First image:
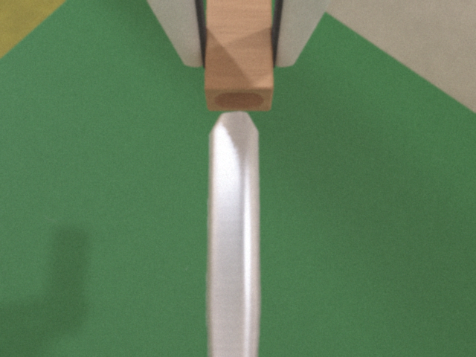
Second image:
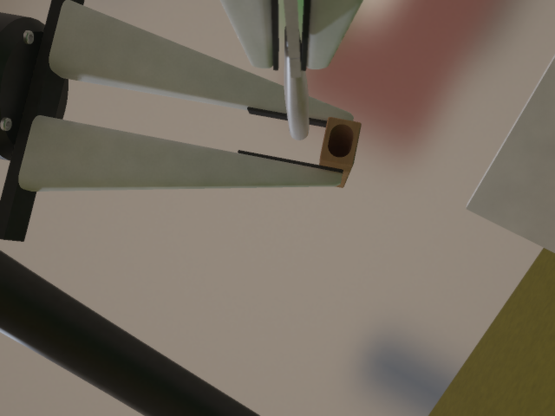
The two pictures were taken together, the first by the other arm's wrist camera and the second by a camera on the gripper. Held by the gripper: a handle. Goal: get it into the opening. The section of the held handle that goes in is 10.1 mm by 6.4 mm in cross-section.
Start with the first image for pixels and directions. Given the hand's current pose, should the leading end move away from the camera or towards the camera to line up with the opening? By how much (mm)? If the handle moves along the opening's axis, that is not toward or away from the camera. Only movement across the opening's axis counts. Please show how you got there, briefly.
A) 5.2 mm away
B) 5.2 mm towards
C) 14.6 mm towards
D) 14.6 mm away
The first image: leading end at (233, 116), opening at (239, 100)
The second image: leading end at (298, 128), opening at (340, 140)
Let g be the gap along the axis, d the offset away from the first image's camera, and s the offset to the right in the first image
s ≈ -1.1 mm
In the first image it looks 3.1 mm out along the axis: 0.89 g + 0.45 d = 3.1
In the second image it looks -14.6 mm across the axis (right is positive): 1.0 d - 0.04 s = -14.6
Solving: g = 10.9 mm, d = -14.6 mm
So: D

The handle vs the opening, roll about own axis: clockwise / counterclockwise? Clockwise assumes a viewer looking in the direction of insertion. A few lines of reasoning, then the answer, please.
Across its leading end, its midline runs from (219, 117) to (248, 114)
Matched to the opening, that would run from (219, 116) to (248, 116)
So it's rolled about 16° counterclockwise
So: counterclockwise

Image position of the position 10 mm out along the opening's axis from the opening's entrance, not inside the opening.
(239, 139)

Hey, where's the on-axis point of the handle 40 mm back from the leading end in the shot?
(233, 318)

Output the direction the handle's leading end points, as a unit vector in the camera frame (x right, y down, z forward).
[0.00, -0.95, 0.30]

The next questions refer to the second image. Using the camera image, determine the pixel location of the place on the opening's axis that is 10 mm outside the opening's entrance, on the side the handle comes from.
(342, 134)

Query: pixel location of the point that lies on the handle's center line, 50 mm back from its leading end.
(295, 78)

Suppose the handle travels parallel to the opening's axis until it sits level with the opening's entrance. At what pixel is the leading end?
(299, 135)

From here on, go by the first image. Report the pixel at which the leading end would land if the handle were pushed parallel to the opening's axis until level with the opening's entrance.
(234, 69)

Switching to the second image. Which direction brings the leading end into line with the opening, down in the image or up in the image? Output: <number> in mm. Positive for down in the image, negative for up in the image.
+1.9

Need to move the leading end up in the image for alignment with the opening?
no
